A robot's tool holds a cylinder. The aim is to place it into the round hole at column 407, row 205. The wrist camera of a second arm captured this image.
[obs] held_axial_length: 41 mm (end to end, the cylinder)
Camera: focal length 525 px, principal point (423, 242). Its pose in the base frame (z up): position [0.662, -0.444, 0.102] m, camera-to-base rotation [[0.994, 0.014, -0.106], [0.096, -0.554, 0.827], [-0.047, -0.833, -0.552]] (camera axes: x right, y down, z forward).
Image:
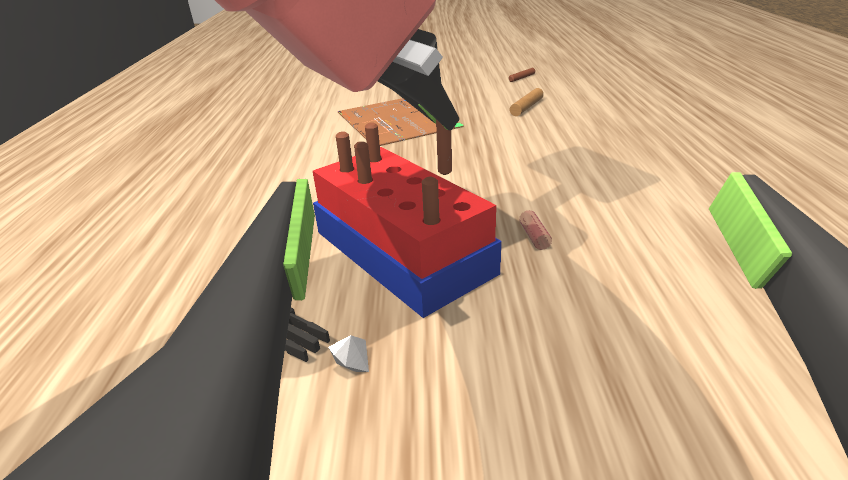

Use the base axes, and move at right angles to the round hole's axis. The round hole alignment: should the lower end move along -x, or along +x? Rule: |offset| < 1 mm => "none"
-x
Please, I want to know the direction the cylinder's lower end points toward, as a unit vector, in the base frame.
[0.00, 0.00, -1.00]
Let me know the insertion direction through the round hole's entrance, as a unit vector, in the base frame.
[0.00, 0.00, -1.00]
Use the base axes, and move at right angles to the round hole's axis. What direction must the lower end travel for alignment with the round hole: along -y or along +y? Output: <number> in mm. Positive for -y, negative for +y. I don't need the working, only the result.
+22.9
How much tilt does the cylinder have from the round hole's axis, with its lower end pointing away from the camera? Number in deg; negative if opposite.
0
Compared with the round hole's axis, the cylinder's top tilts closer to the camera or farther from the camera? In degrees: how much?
0 degrees
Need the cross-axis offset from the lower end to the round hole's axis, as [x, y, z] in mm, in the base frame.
[-18.7, -22.9, 0.0]
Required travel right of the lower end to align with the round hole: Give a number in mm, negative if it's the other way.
-21.2
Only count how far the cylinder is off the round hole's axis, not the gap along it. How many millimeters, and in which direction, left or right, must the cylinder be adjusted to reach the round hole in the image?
21.2 mm, left
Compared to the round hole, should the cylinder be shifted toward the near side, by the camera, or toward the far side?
Toward the near side, 20.6 mm.
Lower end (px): (445, 172)
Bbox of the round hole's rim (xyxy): [398, 201, 416, 210]
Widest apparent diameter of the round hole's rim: 17 px
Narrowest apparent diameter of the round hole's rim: 9 px
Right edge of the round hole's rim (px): (416, 205)
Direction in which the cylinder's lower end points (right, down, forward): [0.05, 0.83, 0.55]
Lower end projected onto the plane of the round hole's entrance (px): (445, 185)
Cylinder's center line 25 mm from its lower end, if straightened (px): (443, 129)
